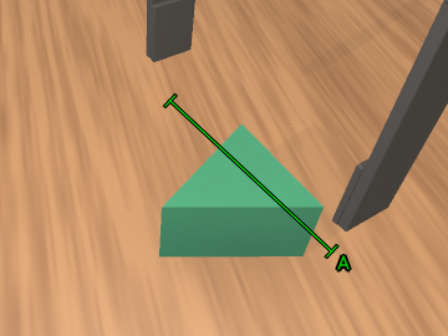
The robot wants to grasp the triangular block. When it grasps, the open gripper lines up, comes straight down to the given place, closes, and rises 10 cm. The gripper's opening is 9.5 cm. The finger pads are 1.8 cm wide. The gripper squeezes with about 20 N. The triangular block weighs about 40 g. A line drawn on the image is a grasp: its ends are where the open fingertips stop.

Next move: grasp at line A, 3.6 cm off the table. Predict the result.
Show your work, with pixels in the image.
Open fingertips: [170, 100] and [331, 251]
Way in: clear.
Between the pads: nothing. They close 0.5 cm short of it.
Answer: The fingers miss it, and close on air.
